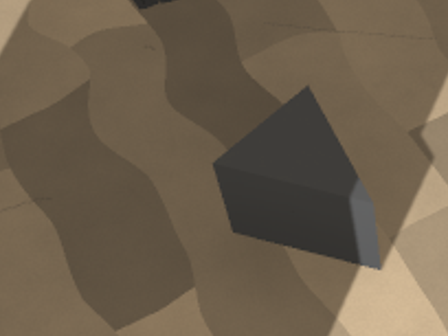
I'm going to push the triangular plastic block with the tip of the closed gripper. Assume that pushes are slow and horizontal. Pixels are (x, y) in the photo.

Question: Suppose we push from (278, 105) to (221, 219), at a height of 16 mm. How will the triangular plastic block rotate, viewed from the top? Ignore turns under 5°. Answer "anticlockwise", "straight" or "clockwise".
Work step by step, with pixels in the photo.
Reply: In the photo, it goes mostly down.
The center of mass is at (304, 185).
The push's line passes left of the center of mass.
Pushing down, left of the center of mass, turns it counterclockwise.
Answer: anticlockwise
